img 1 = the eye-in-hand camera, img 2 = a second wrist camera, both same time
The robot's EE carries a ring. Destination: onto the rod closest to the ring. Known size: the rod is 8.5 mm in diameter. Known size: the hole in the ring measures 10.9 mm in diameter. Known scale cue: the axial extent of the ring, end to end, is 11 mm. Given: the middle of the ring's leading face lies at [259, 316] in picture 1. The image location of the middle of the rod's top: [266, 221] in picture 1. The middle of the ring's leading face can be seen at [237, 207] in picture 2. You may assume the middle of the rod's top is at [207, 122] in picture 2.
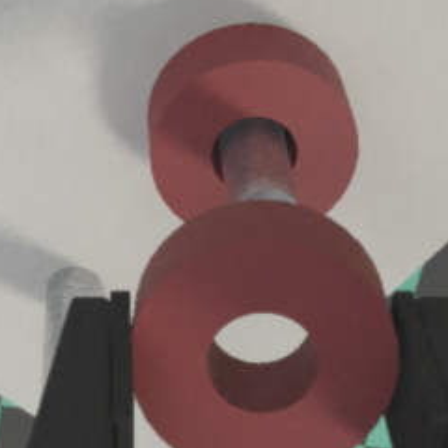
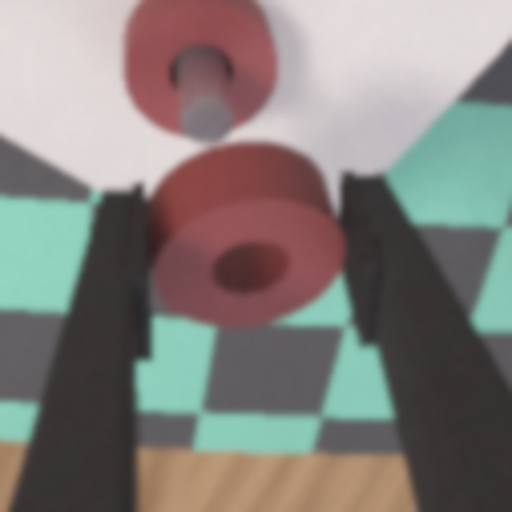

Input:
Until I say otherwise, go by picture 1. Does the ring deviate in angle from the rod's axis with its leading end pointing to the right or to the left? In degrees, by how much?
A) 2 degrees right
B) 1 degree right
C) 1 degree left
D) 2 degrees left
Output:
A
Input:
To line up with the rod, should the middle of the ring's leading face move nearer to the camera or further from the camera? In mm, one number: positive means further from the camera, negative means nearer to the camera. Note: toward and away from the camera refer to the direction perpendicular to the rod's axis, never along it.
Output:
2
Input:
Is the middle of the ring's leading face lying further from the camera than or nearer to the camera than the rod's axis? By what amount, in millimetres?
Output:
nearer, 2 mm
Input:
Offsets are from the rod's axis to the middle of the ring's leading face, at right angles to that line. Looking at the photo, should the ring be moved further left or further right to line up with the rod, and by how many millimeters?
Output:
Further right, 3 mm
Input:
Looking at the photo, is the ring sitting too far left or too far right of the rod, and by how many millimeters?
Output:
Too far left, 3 mm
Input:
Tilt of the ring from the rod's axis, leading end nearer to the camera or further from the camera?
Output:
further
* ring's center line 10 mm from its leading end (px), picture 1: [262, 358]
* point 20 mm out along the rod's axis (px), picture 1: [284, 320]
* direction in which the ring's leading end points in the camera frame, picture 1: [0.08, -0.38, 0.92]
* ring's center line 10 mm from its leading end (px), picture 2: [249, 260]
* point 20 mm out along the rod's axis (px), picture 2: [216, 196]
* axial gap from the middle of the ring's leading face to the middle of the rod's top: 21 mm
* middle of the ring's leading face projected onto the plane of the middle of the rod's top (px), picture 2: [226, 128]
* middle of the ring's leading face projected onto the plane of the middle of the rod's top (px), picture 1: [242, 211]
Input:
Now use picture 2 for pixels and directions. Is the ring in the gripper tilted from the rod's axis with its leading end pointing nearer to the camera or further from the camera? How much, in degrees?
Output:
nearer, 11 degrees
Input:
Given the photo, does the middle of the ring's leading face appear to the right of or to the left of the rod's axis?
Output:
right
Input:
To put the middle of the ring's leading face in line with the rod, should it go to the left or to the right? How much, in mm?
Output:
left, 3 mm
